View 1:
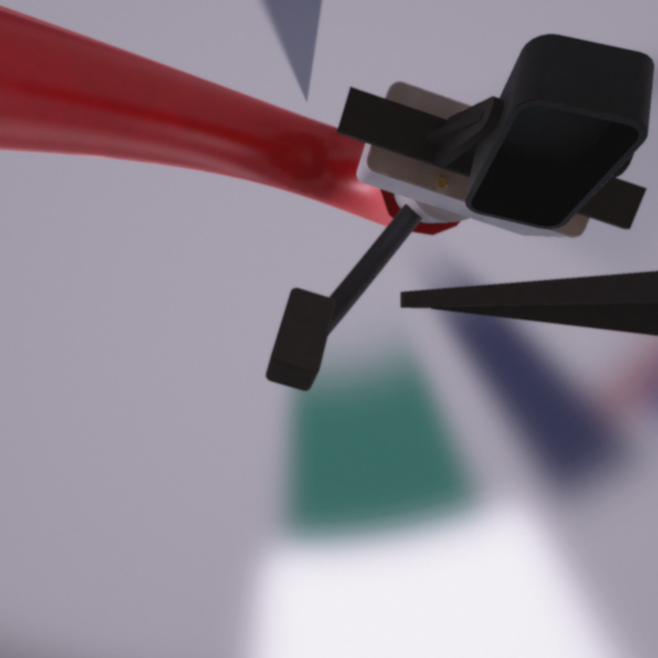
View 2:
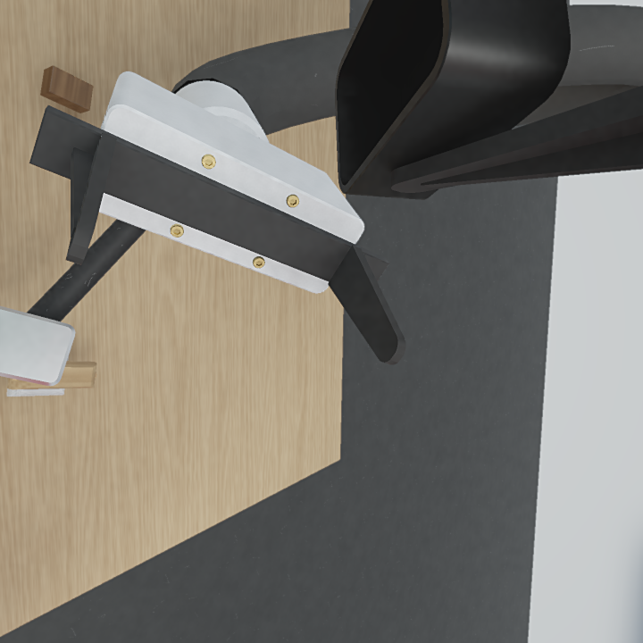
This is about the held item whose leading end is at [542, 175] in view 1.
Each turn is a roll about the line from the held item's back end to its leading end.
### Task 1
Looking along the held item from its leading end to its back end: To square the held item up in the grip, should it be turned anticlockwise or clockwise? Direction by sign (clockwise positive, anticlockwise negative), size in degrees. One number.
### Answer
8
